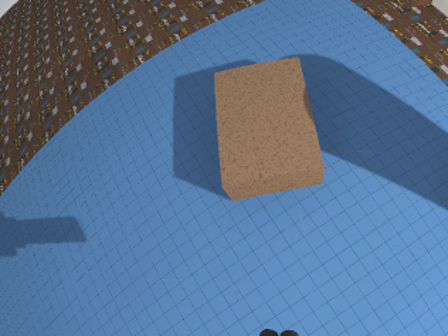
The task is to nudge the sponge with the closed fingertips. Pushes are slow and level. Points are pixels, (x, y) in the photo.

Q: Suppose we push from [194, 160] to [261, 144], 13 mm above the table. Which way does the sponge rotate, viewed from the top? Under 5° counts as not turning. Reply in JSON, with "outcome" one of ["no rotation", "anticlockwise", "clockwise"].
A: {"outcome": "anticlockwise"}

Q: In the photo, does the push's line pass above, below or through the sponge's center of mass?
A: Below it

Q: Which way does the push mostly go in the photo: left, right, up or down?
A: right
